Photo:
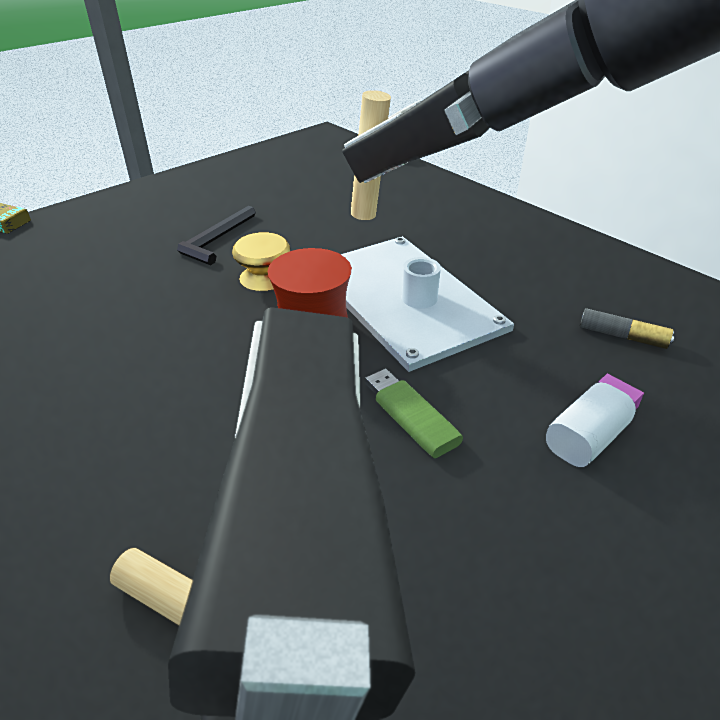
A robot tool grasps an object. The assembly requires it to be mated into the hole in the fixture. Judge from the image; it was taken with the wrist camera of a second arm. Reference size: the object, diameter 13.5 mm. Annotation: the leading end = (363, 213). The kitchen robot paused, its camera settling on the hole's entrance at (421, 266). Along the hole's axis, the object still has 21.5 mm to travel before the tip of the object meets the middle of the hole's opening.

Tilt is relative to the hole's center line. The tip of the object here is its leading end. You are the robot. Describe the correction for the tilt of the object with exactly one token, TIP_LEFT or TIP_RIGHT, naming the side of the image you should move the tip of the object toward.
TIP_RIGHT
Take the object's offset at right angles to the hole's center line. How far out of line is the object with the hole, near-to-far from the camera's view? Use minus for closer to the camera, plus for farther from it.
+16.6 mm
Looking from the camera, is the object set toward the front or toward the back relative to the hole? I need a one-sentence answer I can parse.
It is set toward the back.
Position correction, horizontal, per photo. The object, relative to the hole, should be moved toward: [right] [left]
Right
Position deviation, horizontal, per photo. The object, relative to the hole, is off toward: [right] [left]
Left
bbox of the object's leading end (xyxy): [350, 207, 375, 220]
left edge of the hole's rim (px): (408, 266)
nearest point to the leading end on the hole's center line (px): (424, 230)
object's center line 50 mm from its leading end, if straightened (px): (363, 118)
